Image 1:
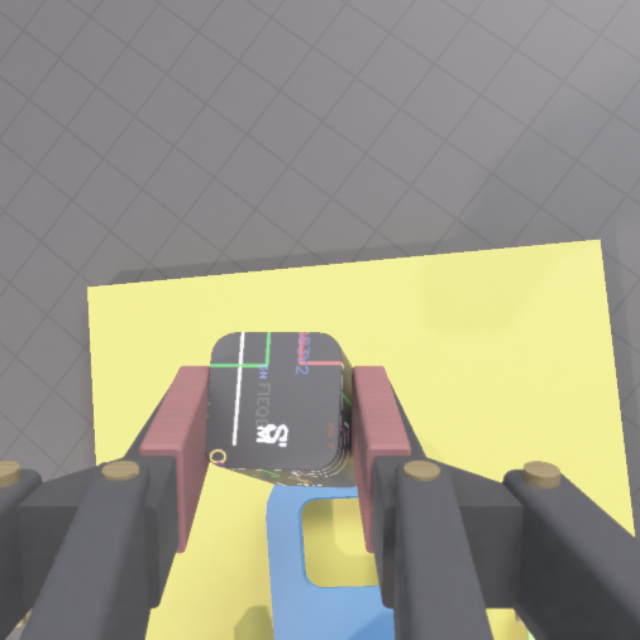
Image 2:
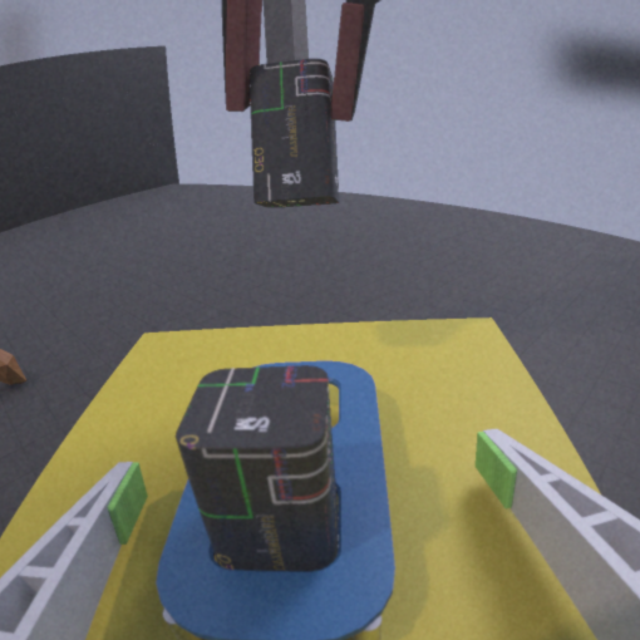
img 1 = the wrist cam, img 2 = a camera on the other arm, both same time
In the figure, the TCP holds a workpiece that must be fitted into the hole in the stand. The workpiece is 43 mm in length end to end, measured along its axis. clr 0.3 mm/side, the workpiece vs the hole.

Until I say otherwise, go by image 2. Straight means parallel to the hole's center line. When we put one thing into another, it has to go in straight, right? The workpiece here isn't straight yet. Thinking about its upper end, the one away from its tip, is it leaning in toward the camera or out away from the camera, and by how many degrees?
Out away from the camera, 15.1 degrees.

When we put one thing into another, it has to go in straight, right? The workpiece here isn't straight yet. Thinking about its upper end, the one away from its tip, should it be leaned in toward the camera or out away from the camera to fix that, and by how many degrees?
In toward the camera, 15.1 degrees.

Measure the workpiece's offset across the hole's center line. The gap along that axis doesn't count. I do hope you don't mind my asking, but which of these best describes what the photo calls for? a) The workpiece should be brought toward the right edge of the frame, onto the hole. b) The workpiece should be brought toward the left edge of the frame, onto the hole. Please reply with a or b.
b

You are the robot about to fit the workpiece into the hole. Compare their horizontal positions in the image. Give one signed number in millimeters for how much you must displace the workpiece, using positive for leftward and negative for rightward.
+6.5 mm

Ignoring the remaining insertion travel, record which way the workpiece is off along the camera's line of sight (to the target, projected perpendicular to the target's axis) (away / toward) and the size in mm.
Away, 37.0 mm

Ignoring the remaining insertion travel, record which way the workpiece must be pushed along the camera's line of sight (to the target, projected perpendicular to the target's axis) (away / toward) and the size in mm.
Toward, 37.0 mm

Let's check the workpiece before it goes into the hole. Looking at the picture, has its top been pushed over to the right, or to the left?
Right

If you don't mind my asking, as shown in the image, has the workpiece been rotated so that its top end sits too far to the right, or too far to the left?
Its top end sits 1.8° too far to the right.
